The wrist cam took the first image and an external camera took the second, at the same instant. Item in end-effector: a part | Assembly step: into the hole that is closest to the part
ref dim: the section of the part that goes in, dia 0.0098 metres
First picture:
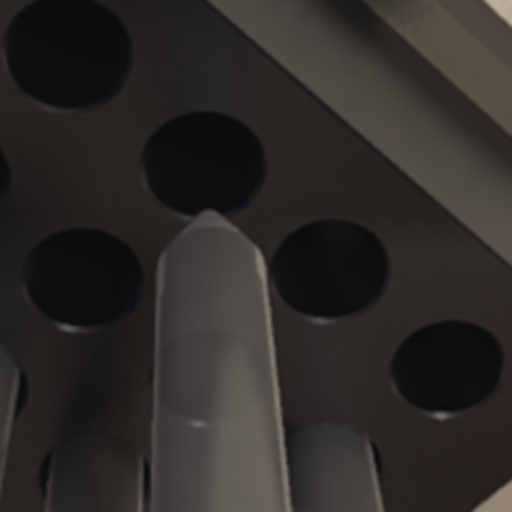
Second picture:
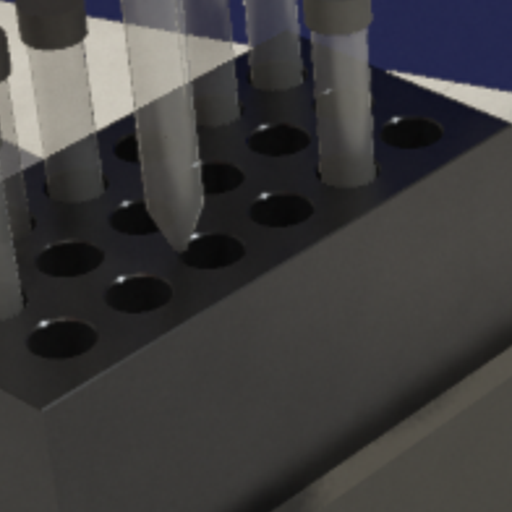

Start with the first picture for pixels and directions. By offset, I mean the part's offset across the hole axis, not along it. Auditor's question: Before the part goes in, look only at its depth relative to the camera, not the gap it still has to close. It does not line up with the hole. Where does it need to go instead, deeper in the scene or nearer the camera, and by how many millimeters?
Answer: Nearer the camera, 5 mm
